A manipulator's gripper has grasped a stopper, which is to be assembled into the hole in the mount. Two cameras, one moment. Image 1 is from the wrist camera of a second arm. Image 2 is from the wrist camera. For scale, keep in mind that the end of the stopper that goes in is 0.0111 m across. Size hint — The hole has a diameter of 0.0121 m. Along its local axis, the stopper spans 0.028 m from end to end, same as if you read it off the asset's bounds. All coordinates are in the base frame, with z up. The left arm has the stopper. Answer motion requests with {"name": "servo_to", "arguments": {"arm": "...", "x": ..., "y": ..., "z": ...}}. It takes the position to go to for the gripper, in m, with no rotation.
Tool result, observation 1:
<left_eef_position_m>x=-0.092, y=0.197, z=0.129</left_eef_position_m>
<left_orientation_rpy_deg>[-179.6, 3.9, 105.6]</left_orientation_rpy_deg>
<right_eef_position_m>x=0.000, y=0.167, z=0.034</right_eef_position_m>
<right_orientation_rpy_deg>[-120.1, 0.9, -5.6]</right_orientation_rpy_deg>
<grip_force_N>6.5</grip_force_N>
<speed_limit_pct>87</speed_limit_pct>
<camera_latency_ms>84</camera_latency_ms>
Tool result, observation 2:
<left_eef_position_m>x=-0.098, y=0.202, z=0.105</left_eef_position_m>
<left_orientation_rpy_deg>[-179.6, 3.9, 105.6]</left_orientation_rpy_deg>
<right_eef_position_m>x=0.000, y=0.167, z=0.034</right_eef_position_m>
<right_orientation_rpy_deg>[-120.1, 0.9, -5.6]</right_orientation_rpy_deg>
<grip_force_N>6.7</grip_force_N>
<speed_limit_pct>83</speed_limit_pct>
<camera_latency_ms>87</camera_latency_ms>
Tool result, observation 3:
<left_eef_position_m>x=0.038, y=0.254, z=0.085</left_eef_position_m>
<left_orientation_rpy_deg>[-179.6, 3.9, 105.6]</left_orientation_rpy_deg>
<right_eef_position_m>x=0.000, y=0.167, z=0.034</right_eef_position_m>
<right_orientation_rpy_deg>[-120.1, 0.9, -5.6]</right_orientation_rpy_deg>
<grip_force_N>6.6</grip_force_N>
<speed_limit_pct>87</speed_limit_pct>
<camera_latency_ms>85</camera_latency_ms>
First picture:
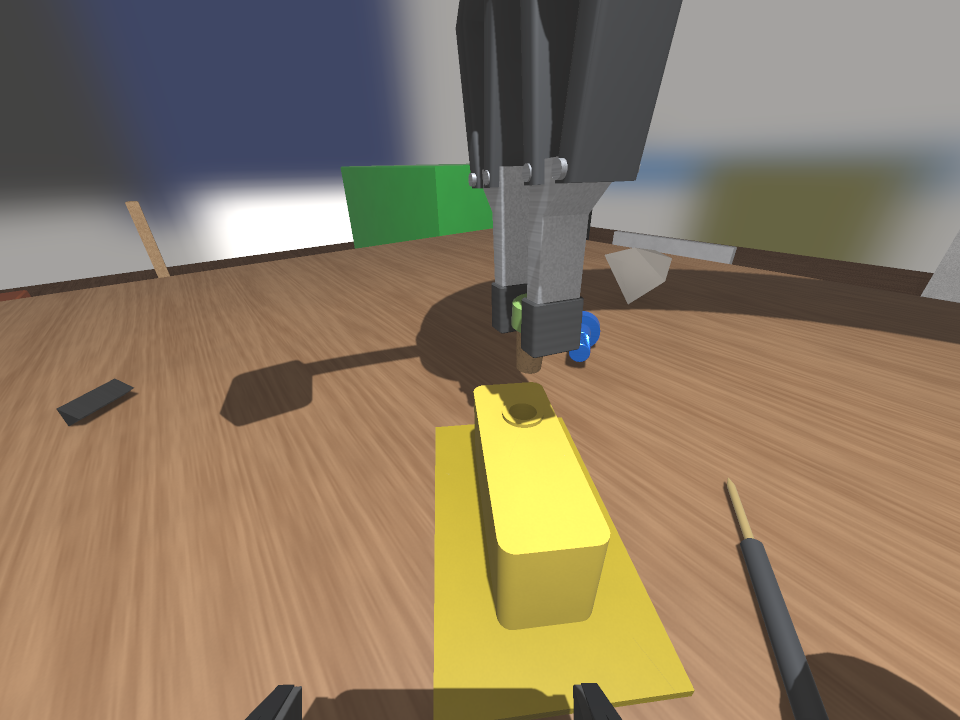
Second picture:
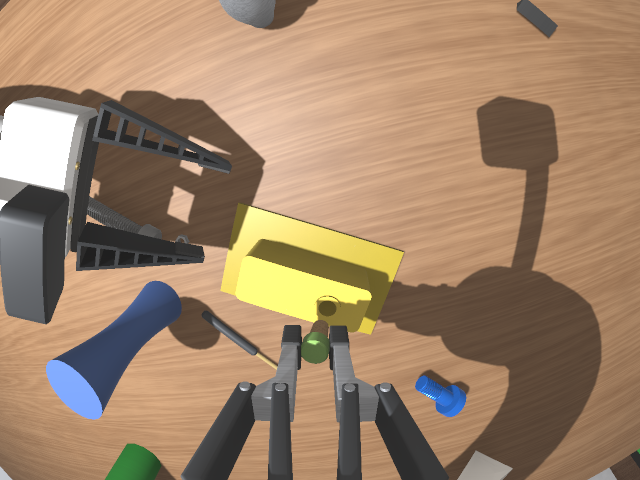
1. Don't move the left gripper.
{"name": "servo_to", "arguments": {"arm": "left", "x": 0.038, "y": 0.254, "z": 0.085}}
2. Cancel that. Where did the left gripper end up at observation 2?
x=-0.098, y=0.202, z=0.105
